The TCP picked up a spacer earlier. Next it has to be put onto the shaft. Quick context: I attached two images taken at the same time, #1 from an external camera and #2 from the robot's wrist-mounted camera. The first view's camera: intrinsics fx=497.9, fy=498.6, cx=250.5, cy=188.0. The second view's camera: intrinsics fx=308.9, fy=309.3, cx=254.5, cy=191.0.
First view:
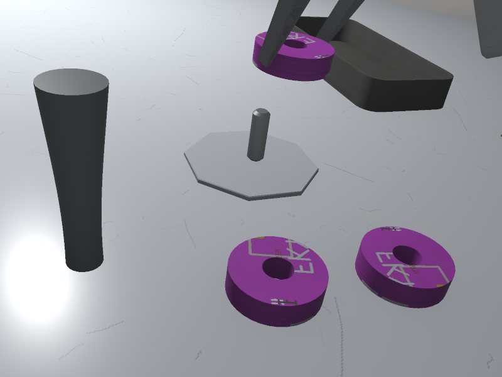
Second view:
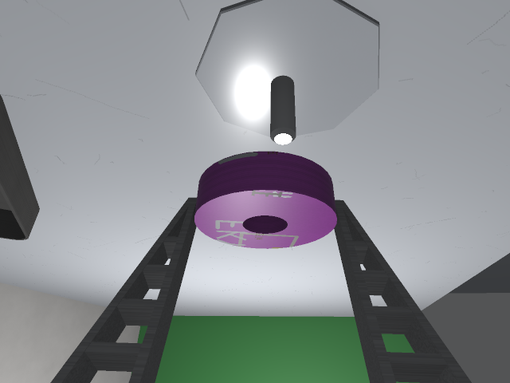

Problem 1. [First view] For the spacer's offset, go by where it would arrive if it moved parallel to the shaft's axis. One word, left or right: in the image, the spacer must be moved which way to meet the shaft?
left
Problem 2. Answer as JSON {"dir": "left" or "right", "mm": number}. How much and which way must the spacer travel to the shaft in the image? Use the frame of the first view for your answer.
{"dir": "left", "mm": 14.6}
